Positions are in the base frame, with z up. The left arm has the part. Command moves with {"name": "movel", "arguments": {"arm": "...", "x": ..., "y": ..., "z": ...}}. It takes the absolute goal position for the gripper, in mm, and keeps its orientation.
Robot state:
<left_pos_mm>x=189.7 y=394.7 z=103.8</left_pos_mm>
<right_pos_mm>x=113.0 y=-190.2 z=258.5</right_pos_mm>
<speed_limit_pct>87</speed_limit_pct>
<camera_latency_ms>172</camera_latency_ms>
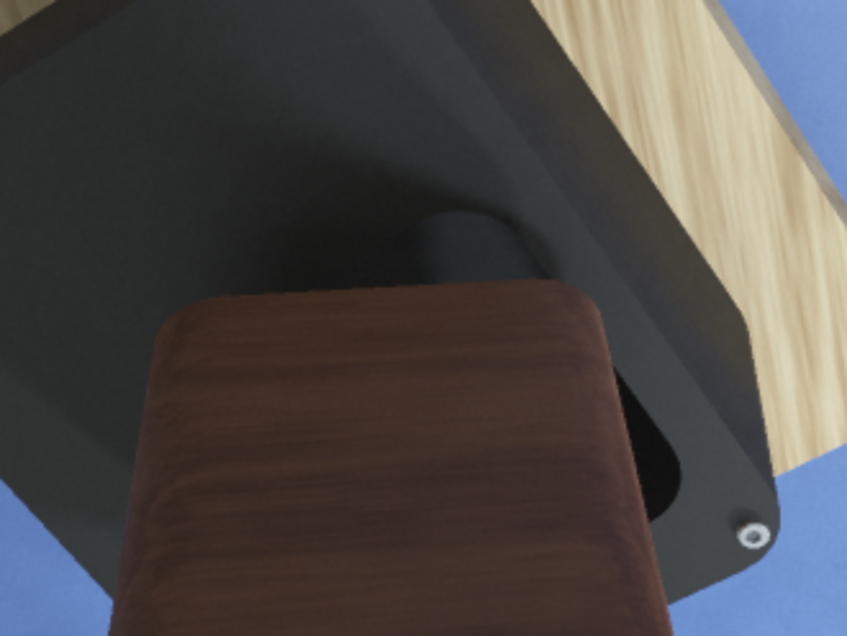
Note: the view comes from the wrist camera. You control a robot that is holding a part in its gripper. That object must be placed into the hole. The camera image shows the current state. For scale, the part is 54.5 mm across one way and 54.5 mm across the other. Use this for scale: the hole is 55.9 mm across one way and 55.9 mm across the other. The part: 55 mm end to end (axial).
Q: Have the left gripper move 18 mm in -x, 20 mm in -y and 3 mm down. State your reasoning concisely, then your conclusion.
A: Now at x=189.7 y=394.7 z=103.8
Move by x=-18.0 y=-20.0 z=-3.0
x: 189.7 - 18.0 = 171.7
y: 394.7 - 20.0 = 374.7
z: 103.8 - 3.0 = 100.8
Answer: {"name": "movel", "arguments": {"arm": "left", "x": 171.7, "y": 374.7, "z": 100.8}}
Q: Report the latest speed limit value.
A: 87%
